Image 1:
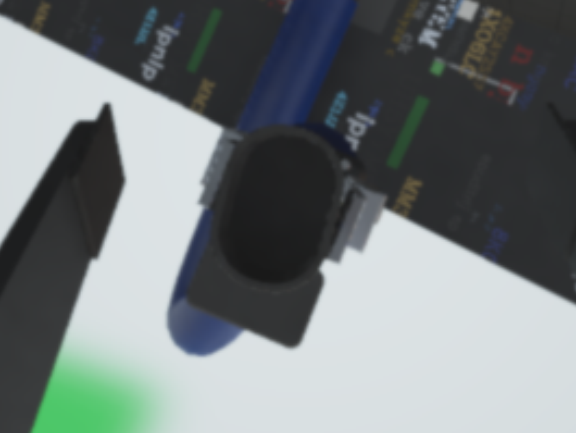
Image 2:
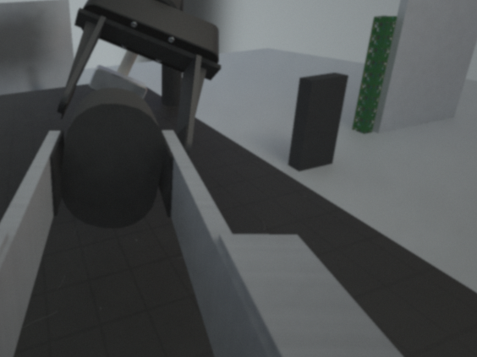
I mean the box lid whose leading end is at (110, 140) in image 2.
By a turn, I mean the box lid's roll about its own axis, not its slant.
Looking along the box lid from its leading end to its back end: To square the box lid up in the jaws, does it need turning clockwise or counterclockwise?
Clockwise
